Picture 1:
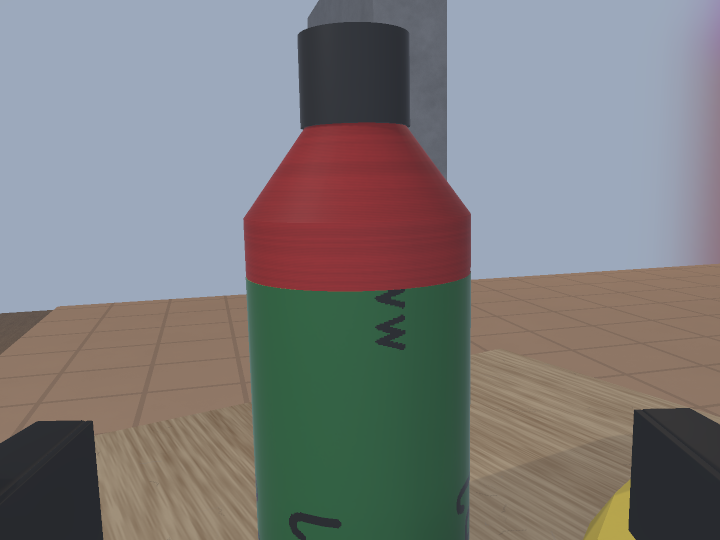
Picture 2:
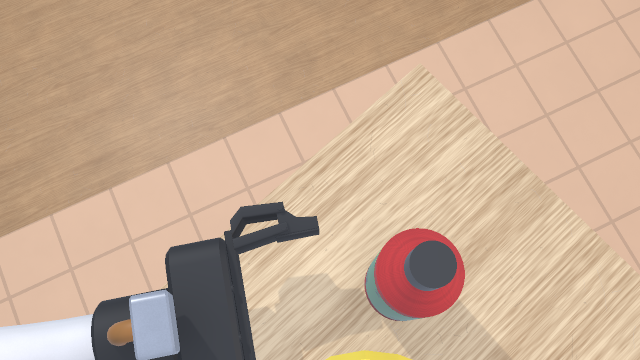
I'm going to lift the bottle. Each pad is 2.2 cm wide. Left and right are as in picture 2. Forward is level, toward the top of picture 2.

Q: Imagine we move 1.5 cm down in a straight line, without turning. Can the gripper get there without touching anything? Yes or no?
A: Yes
